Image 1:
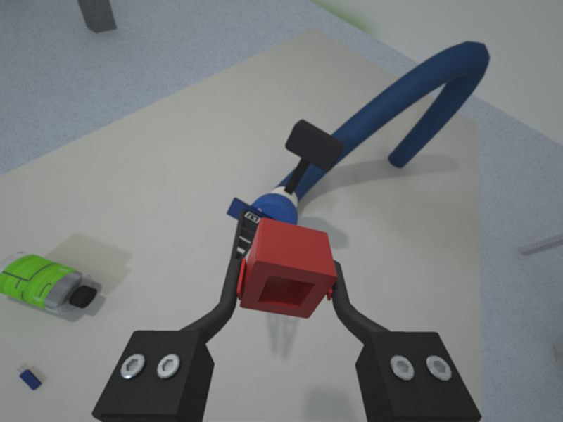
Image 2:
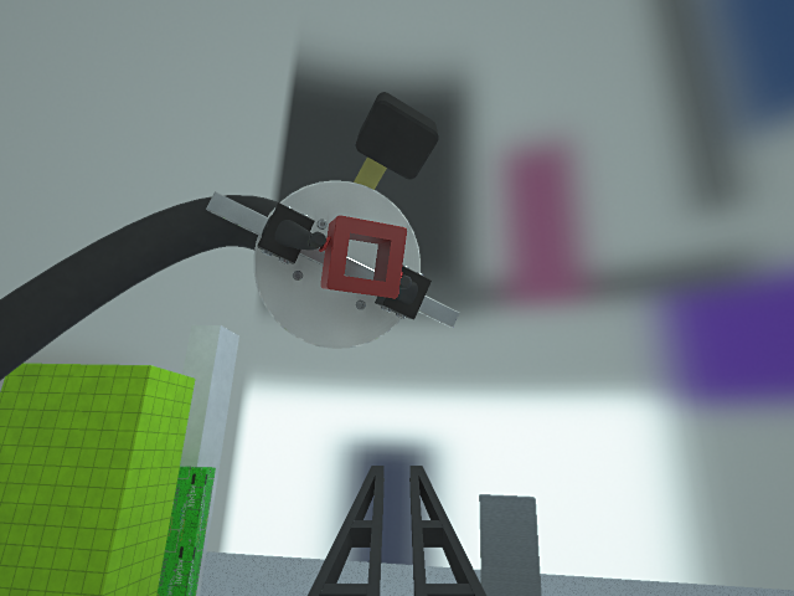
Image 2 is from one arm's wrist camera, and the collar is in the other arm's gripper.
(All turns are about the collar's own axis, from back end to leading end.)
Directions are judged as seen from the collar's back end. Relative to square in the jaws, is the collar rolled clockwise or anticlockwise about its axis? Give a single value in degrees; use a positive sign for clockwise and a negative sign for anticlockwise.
17

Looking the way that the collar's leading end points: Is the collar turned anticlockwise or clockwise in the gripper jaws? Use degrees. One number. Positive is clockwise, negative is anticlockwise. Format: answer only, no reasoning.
17

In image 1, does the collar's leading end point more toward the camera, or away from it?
Away

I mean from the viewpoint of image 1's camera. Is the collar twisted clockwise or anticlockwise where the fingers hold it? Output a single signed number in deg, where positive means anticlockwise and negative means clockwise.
-17
